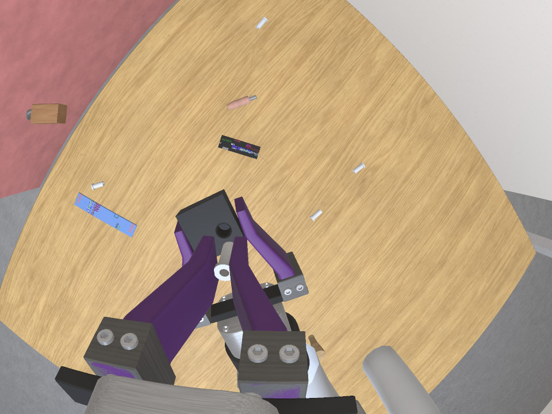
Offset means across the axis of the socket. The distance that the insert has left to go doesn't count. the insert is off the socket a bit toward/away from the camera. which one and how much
toward, 1.2 mm
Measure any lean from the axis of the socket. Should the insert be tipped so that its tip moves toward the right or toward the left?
Its tip should move toward the left.
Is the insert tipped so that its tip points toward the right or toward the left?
Its tip points toward the right.
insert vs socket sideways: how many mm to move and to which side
4.3 mm, left
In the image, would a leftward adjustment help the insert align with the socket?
Yes
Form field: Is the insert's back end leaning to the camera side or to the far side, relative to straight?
The back end leans 17.1° to the far side.
